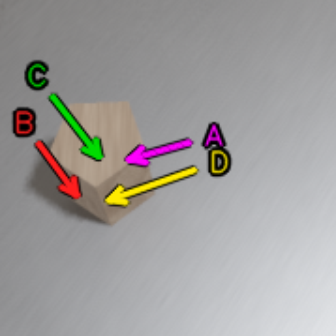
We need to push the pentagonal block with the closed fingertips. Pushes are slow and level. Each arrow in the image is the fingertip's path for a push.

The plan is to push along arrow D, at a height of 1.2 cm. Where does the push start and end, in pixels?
From [194, 170] to [109, 200]

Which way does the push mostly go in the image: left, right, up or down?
left

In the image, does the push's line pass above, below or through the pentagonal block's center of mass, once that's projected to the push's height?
Below it

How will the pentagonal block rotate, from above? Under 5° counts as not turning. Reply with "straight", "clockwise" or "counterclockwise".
clockwise
